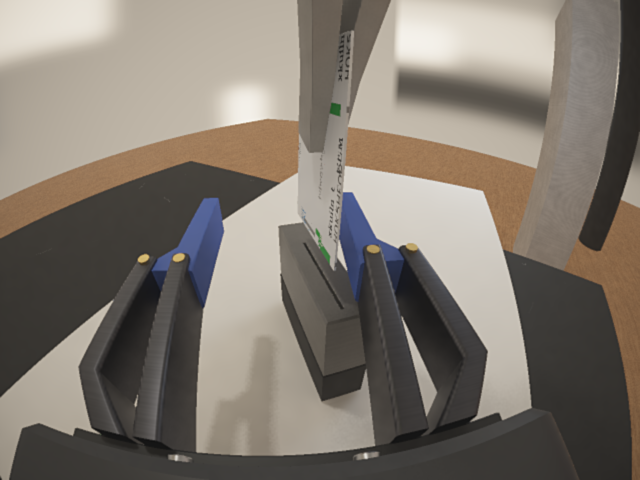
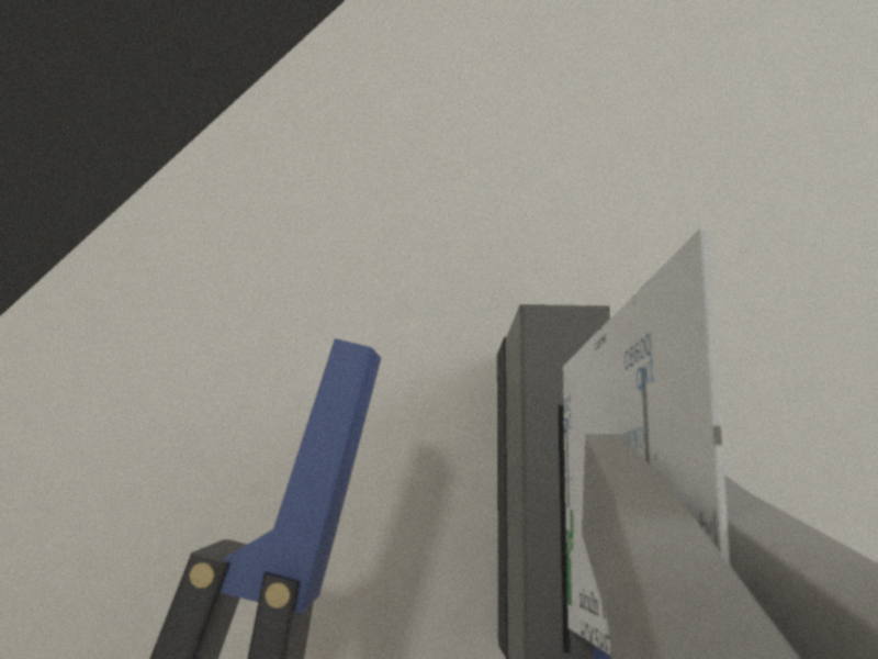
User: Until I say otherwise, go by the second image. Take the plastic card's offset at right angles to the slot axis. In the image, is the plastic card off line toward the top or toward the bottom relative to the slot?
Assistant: Toward the top

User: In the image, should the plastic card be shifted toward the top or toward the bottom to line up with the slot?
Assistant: Toward the bottom

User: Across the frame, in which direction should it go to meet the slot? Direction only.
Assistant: right

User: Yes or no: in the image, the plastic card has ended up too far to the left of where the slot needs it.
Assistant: Yes
